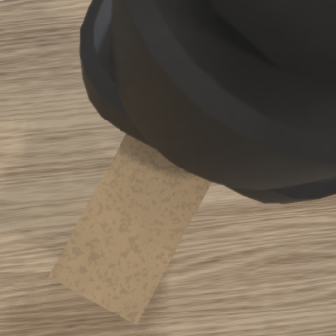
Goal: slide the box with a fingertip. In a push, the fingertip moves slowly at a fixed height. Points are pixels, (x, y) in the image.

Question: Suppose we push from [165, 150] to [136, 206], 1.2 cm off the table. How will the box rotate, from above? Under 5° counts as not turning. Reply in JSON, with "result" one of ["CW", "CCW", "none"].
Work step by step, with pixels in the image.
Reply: In the image, it goes mostly down.
The center of mass is at [125, 227].
The push's line passes through the center of mass.
Pushing down, through the center of mass, slides it with almost no turn.
Answer: {"result": "none"}
